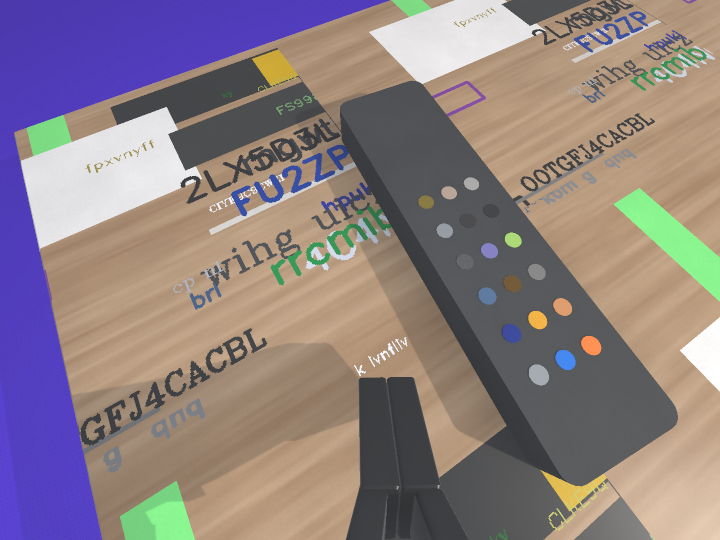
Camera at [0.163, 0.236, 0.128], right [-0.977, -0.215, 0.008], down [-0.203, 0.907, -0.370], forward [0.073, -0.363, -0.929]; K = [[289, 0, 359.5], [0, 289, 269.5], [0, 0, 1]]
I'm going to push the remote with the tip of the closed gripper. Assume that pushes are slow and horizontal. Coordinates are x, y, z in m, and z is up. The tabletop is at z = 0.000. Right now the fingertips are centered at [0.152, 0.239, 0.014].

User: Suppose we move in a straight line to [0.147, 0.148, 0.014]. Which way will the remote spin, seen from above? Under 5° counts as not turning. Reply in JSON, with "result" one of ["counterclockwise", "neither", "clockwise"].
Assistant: {"result": "clockwise"}
